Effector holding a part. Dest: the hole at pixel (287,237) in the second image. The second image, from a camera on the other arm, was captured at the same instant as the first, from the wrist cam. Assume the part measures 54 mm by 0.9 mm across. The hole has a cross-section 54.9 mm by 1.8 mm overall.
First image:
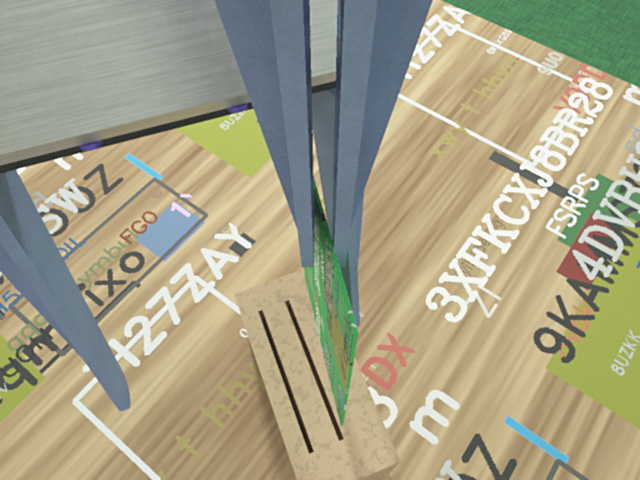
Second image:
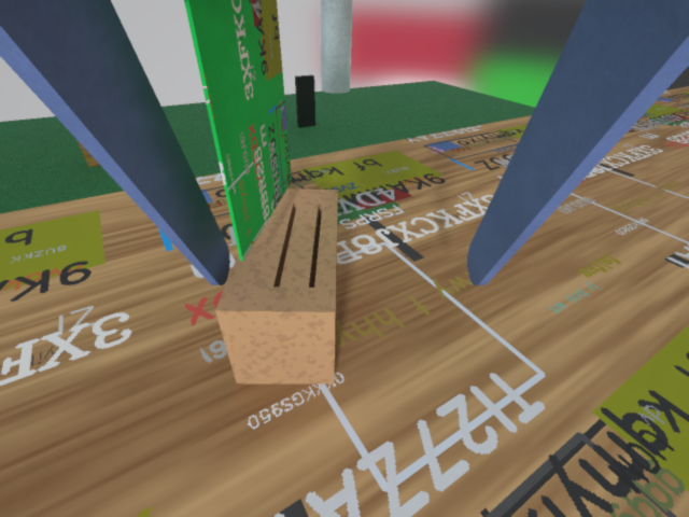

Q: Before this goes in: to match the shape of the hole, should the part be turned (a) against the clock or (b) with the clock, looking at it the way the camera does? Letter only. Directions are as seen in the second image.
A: a

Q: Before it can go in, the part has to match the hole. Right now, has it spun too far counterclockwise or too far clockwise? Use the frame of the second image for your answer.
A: clockwise

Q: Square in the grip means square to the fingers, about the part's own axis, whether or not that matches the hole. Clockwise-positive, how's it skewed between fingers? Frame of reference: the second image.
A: -13°

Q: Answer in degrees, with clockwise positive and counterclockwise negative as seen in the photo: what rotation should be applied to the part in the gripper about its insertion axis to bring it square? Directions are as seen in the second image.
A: +13°

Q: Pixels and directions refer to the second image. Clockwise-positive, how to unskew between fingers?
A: +13°

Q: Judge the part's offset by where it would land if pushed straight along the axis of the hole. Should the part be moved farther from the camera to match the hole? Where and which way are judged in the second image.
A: Yes

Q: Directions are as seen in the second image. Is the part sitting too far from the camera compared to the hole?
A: No

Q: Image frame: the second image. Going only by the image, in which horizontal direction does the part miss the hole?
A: Leftward

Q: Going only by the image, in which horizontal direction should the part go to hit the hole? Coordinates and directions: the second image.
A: Rightward

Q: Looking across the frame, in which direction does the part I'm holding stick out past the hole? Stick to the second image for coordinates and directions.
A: To the left.
